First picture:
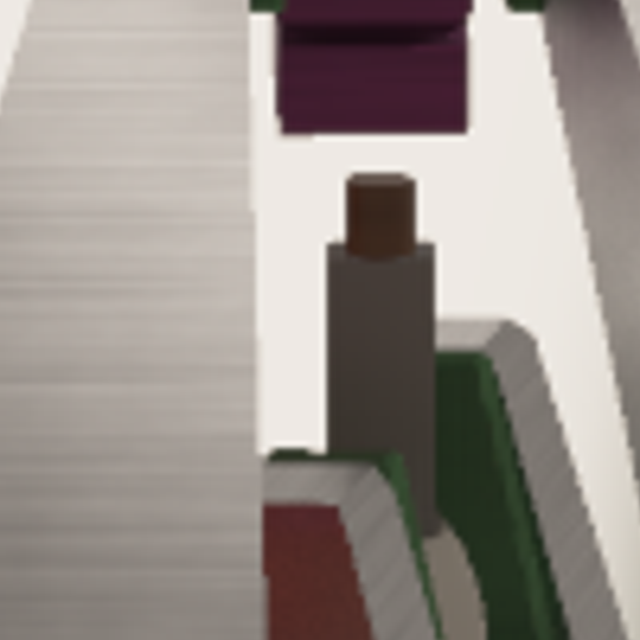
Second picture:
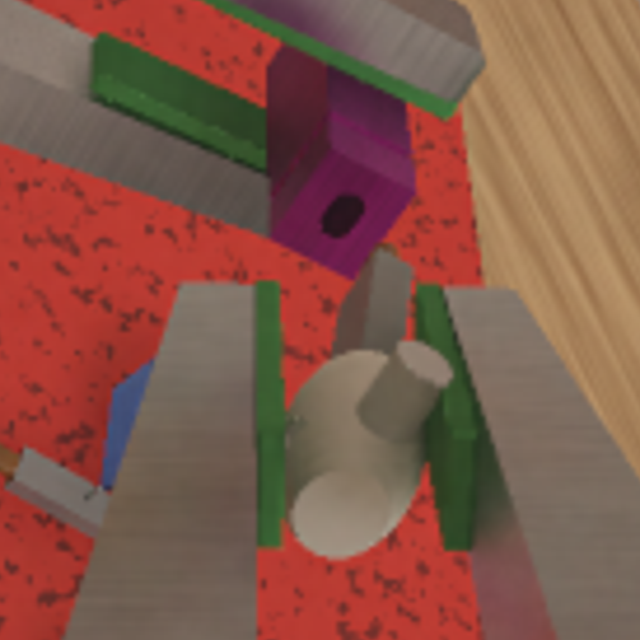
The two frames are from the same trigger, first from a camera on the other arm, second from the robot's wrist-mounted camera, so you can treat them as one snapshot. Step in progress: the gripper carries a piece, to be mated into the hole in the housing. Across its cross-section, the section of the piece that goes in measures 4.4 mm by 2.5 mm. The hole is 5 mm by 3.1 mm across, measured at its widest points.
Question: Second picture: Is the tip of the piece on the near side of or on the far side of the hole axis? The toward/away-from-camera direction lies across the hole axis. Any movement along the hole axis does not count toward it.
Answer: far side
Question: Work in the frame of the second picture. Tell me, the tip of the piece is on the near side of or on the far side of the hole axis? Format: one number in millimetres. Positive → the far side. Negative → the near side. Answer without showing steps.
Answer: +1
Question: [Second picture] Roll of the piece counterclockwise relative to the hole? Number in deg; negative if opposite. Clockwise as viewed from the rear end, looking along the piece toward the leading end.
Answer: +2.1
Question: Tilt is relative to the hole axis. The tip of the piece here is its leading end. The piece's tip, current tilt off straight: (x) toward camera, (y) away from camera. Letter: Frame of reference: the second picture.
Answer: y
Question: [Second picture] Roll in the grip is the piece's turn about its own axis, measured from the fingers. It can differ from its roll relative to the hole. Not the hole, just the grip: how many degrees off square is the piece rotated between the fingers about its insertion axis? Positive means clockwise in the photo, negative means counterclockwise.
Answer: 27.3°
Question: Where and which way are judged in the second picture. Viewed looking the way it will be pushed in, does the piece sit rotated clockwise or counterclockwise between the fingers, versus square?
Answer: clockwise
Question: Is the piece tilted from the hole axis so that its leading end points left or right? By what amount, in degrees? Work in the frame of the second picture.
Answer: 6.5 degrees right
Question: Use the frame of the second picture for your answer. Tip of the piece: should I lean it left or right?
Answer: Left.
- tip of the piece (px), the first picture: (380, 178)
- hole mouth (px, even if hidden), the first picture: (368, 102)
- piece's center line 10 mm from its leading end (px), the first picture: (380, 334)
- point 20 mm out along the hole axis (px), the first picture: (363, 398)
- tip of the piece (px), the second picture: (380, 261)
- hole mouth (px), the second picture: (342, 216)
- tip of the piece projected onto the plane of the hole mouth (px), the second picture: (376, 222)
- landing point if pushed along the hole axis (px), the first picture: (381, 80)
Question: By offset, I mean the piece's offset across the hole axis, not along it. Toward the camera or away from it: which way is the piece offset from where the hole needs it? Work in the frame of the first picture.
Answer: Away
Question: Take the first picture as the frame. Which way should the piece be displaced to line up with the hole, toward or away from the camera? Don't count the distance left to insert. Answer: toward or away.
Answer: toward
